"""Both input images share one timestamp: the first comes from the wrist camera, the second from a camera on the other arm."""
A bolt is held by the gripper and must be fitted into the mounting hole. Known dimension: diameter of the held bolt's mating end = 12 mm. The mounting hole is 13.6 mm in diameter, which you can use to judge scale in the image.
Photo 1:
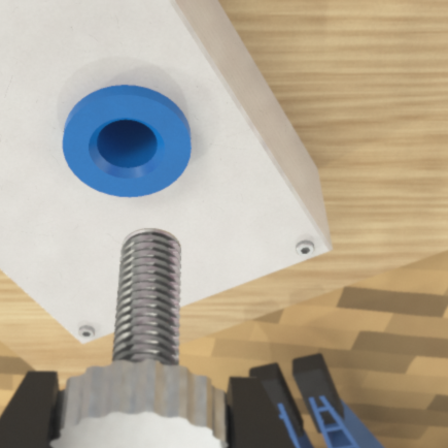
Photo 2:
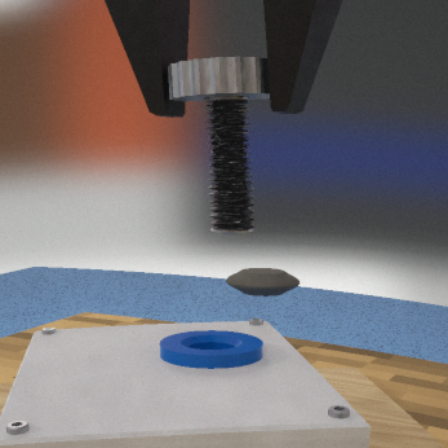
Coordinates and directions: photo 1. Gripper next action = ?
Swing the bolt's rear end 2° to the near side, pivoting on its tip. Shift the bolt 0.0060 m left and 0.0010 m to the far side. Then guide it straight in.
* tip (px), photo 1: (151, 247)
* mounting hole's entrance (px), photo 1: (126, 149)
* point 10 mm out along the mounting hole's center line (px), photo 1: (124, 179)
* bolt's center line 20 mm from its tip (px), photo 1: (147, 331)
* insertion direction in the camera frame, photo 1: [0.02, -0.74, 0.67]
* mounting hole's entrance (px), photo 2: (211, 342)
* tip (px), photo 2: (232, 231)
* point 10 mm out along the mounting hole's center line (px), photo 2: (211, 306)
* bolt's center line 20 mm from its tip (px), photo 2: (229, 156)
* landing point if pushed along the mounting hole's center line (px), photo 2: (232, 343)
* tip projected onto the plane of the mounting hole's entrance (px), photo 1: (153, 146)
